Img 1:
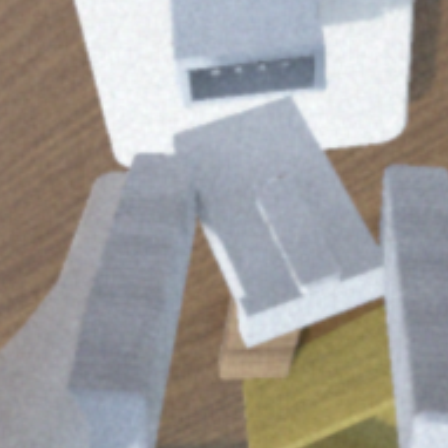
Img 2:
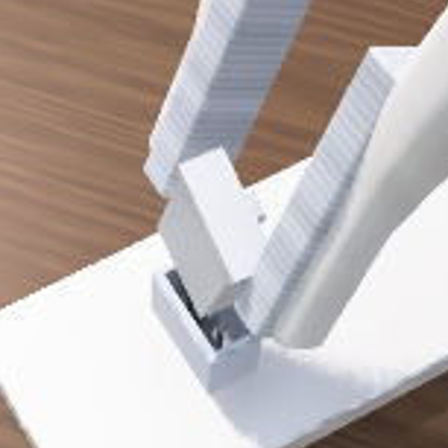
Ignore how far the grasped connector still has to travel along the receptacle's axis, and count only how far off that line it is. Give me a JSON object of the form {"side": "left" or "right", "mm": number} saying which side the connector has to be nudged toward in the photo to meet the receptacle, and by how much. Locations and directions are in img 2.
{"side": "right", "mm": 1.8}
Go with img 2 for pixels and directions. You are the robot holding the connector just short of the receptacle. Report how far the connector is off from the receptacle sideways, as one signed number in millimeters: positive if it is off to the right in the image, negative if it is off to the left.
-1.8 mm
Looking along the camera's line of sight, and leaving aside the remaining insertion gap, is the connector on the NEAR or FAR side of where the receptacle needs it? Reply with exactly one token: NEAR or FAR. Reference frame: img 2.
FAR
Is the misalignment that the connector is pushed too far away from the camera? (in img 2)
Yes
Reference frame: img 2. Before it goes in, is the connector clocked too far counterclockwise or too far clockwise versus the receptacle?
clockwise
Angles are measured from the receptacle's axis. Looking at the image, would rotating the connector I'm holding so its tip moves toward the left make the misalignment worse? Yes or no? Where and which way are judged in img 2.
Yes
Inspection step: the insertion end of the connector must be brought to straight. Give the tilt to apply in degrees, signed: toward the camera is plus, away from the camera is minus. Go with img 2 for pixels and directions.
14.8°
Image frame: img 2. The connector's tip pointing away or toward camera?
away
